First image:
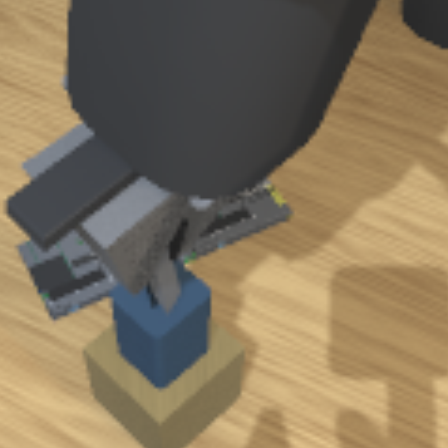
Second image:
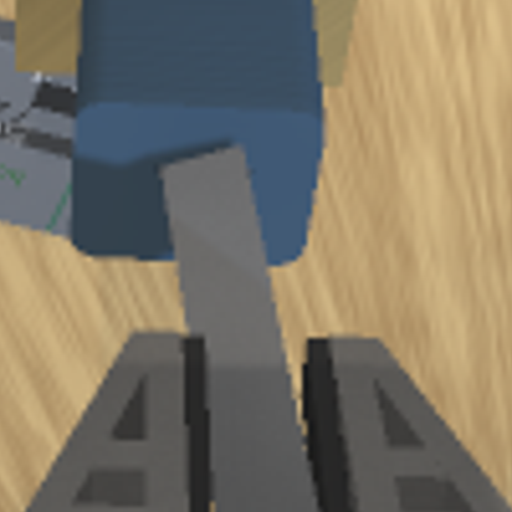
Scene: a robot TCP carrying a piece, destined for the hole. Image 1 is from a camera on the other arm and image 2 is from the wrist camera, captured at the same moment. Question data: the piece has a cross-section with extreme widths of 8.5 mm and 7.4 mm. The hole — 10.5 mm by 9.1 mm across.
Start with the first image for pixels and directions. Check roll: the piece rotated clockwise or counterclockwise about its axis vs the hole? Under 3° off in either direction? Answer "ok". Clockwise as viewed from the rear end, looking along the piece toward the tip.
counterclockwise
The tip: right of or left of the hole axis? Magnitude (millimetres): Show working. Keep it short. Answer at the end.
Tip at [167, 300], hole at [157, 294]
Gap along the axis ≈ 1.6 mm
Pushed straight in, it lands at [167, 303]
Its miss has a component of 9.2 px right
Scale that way ≈ 3.18 px/mm
Offset = 9.2 / 3.18 = 2.9 mm
Answer: right, 2.9 mm
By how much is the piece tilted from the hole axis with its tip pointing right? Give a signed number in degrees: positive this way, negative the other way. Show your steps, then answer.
Tip at [167, 300]
20 mm back along its center line: [158, 268]
If it were straight, that would be at [165, 264]
The difference has a component of 7.4 px left
At about 3.44 px/mm, that's 7.4 / 3.44 = 2.2 mm
Its rear end leans asin(2.2 / 20) = 6° that way, so its tip points right
Answer: 6
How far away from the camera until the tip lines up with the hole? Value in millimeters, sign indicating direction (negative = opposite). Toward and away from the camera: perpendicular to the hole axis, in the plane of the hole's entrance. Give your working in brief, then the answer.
The first image: tip at [167, 300], hole at [157, 294]
The second image: tip at [207, 171], hole at [201, 189]
Let g be the gap along the axis, d the offset away from the first image's camera, and s the offset to the right in the first image
s ≈ 2.9 mm
In the first image it looks -2.2 mm out along the axis: 0.54 g + 0.84 d - 0.01 s = -2.2
In the second image it looks 0.6 mm across the axis (right is positive): -0.72 d - 0.69 s = 0.6
Solving: g = 1.6 mm, d = -3.6 mm
Answer: 3.6
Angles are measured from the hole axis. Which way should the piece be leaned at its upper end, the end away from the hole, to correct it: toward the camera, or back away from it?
Back away from it
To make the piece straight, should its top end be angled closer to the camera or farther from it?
It should be angled farther from the camera.
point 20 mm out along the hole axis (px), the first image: [155, 257]
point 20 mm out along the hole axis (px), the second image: [205, 347]
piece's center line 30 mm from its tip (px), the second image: [255, 428]
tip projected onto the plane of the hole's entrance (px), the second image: [207, 159]
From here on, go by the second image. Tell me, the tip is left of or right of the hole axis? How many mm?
right, 0.6 mm
